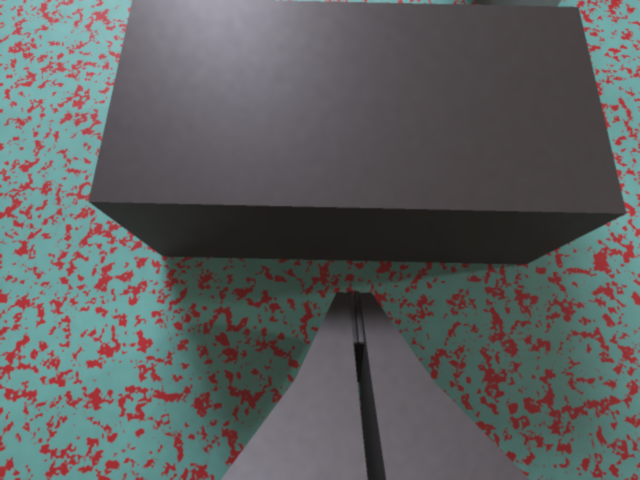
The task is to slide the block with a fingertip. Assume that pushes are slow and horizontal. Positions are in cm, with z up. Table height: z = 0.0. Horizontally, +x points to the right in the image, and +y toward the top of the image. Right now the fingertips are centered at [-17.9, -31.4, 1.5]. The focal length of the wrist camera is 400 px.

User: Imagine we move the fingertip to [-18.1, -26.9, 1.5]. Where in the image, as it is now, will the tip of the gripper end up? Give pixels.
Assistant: [344, 172]

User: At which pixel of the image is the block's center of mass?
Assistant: [349, 144]

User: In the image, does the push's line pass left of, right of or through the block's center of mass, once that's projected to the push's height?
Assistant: Through it

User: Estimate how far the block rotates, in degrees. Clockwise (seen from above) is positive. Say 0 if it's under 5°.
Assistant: 0

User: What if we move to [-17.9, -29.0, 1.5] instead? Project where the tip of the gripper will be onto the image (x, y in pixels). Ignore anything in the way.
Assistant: [350, 234]

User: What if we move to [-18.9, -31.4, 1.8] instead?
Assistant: [317, 309]

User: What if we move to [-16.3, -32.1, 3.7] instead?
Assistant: [427, 325]

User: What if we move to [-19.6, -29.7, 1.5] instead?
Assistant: [295, 256]
